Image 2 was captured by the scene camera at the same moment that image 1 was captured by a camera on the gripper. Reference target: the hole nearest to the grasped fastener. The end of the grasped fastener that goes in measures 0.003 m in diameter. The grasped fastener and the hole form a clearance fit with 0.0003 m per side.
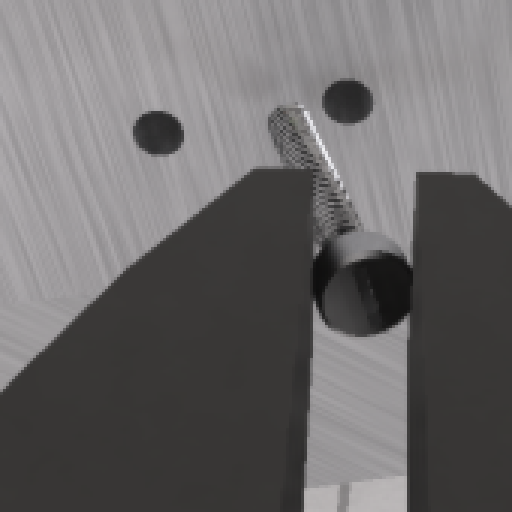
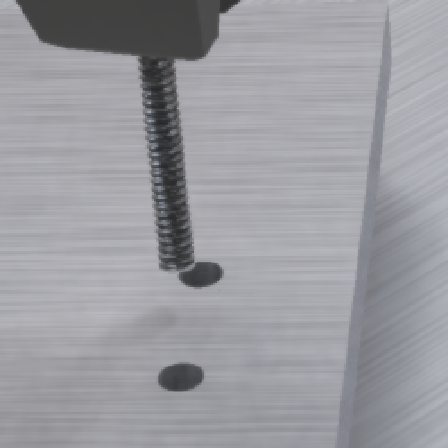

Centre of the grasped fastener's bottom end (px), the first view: [288, 122]
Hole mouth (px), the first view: [348, 102]
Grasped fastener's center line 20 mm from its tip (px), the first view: [353, 266]
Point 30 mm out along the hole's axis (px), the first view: [335, 375]
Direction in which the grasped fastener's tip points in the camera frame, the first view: [-0.25, -0.46, 0.85]
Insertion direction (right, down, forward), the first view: [0.00, -0.55, 0.84]
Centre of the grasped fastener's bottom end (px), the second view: [177, 267]
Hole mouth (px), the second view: [201, 274]
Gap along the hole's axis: 3 mm
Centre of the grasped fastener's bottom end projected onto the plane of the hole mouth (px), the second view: [181, 302]
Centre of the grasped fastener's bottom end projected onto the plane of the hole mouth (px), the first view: [290, 97]

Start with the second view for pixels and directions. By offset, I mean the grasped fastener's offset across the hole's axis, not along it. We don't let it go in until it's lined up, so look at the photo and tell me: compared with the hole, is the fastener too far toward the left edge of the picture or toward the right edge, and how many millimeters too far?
Toward the left edge, 2 mm

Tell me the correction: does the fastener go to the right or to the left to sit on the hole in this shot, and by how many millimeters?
To the right, 2 millimeters

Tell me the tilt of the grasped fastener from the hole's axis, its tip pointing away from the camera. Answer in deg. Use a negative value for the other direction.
-15

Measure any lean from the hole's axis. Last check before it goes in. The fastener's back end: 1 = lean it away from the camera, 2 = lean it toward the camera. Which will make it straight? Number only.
2

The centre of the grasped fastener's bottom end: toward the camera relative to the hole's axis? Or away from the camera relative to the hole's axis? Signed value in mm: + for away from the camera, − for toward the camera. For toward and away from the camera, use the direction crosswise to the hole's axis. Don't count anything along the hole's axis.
-4

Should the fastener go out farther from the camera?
Yes

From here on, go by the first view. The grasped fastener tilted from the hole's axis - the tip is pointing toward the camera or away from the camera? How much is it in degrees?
Away, 6°

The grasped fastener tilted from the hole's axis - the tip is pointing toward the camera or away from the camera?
Away
